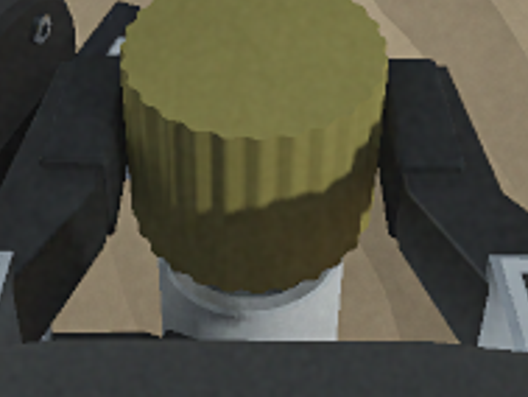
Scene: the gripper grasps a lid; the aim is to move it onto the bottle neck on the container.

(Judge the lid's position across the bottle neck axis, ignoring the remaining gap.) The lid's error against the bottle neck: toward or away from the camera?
Toward
